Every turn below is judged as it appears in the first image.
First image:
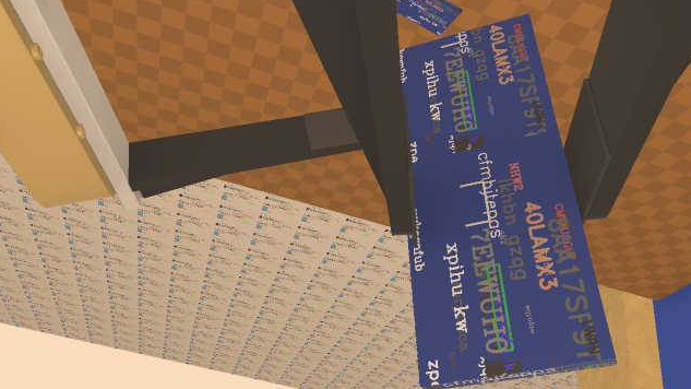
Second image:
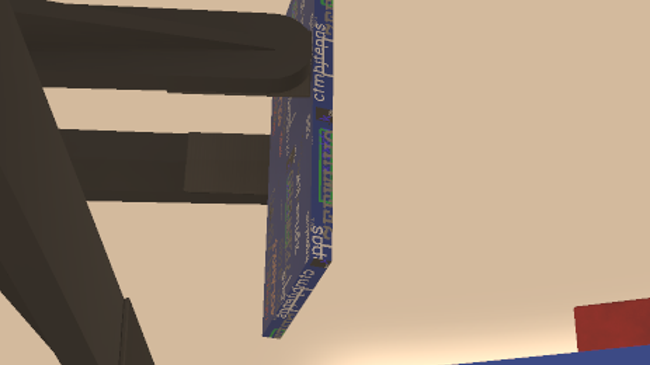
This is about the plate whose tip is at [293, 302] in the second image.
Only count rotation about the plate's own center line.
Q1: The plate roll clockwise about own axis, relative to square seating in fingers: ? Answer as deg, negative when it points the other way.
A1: -15
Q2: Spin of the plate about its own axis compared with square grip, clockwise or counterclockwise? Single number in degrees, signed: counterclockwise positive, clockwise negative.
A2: 15
